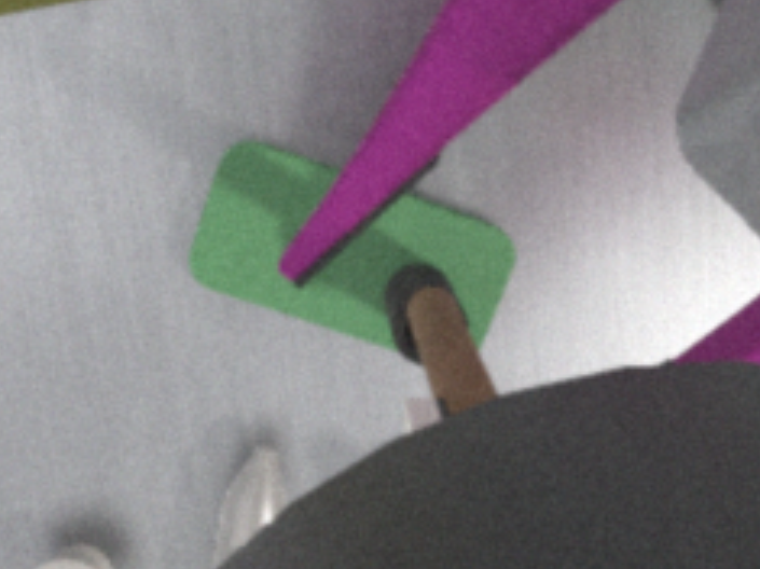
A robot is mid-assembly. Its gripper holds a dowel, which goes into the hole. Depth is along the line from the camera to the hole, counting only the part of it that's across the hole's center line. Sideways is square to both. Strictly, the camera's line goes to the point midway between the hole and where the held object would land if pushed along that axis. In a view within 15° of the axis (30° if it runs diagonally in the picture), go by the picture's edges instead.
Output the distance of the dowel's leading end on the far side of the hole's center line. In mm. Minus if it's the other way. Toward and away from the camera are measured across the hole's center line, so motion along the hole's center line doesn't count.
-4.1
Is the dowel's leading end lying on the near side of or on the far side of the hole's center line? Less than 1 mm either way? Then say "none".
near side
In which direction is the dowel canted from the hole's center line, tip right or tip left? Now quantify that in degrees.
0°
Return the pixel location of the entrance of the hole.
(430, 330)
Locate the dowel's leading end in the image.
(432, 310)
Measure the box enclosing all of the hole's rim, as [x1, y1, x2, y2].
[404, 304, 456, 355]
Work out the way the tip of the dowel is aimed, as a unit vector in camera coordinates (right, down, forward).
[0.01, -0.38, 0.92]
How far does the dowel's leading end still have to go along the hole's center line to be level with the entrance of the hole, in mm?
0.5 mm
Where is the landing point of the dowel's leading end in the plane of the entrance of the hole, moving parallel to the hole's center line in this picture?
(431, 310)
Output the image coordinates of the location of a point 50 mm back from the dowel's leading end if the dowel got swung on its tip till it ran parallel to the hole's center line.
(461, 386)
